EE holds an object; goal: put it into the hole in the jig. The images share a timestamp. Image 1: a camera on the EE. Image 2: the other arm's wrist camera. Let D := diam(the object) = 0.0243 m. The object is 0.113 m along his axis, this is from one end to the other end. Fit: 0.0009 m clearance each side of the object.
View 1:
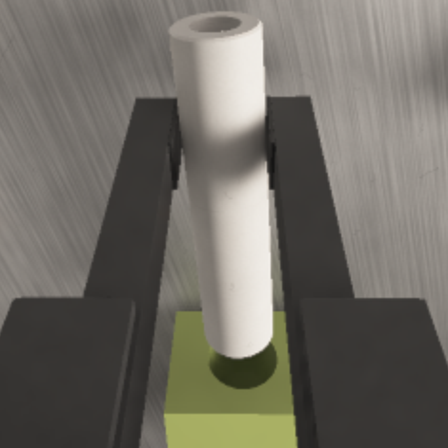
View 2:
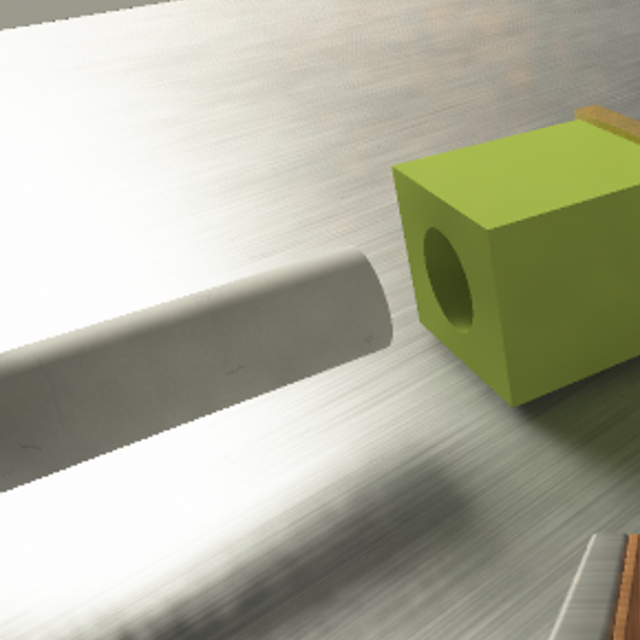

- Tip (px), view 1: [238, 327]
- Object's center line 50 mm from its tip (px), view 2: [119, 381]
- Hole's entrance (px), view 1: [242, 357]
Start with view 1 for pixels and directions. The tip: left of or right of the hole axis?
Left
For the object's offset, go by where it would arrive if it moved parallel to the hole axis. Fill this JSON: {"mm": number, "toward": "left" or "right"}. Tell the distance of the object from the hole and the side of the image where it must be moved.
{"mm": 1.4, "toward": "right"}
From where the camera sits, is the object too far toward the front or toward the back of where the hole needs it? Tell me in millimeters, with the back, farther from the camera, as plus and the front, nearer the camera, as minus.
-3.0 mm
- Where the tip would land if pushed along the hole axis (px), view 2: [448, 271]
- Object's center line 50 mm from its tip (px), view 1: [229, 215]
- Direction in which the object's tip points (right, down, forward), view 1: [0.07, 0.89, 0.44]
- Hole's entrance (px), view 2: [447, 280]
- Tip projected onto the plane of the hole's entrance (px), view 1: [238, 364]
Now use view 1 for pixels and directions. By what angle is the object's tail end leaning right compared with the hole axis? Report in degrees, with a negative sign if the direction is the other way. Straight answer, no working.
-3
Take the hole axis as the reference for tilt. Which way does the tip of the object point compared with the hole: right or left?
Right
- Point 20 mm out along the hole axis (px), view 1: [242, 319]
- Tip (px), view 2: [367, 296]
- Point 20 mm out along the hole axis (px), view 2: [364, 307]
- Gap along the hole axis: 19.2 mm
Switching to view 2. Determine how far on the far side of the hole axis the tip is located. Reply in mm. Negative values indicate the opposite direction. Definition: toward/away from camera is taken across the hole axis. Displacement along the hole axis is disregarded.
-2.6
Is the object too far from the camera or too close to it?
Too close to the camera, by 2.6 mm.
